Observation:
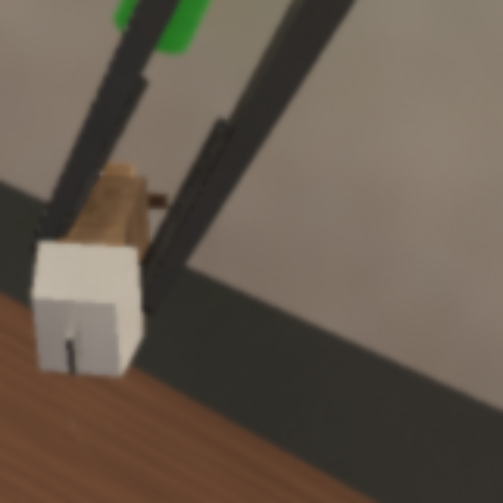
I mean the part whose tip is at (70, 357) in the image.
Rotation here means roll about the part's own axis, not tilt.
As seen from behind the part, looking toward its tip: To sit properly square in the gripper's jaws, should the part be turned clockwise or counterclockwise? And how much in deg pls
28.8° counterclockwise
